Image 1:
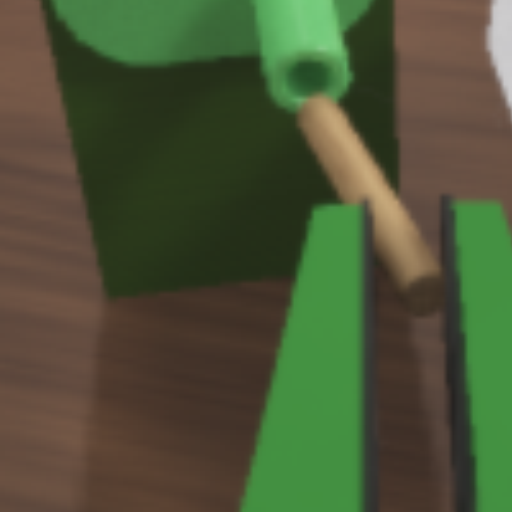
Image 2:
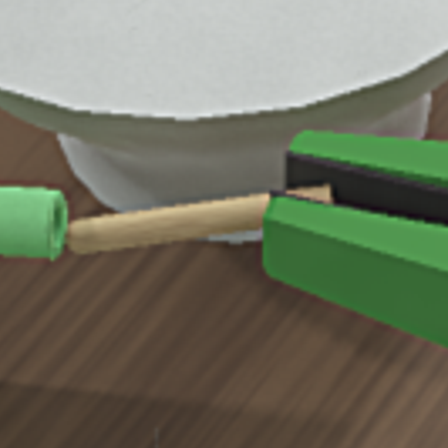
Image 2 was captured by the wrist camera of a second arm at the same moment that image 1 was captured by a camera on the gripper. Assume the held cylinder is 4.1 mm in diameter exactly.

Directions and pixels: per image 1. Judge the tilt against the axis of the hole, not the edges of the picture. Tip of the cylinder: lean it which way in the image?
Right

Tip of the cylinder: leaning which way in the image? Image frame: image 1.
Left

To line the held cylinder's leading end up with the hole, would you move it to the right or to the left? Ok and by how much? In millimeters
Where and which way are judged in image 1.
0 mm

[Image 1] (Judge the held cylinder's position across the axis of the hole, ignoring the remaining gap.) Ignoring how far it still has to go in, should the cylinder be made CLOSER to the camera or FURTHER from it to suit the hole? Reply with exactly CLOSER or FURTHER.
CLOSER

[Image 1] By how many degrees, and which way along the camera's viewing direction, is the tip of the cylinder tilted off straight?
6° away from the camera

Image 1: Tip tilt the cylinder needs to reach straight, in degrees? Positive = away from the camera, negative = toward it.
-6°
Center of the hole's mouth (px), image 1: (308, 82)
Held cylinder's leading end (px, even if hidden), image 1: (313, 107)
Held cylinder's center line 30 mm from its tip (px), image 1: (416, 277)
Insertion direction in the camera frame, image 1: [-0.16, -0.62, 0.77]
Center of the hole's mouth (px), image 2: (59, 224)
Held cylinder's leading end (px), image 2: (65, 238)
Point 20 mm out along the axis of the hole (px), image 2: (225, 236)
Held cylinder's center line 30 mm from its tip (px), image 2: (312, 205)
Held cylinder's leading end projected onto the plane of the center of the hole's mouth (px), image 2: (63, 238)
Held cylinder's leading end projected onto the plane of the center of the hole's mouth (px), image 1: (313, 105)

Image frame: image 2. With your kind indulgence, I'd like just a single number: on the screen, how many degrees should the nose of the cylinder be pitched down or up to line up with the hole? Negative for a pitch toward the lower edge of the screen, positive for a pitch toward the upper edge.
+12°

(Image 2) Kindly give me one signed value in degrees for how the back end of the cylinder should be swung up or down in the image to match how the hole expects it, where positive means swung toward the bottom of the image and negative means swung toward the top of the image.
+12°
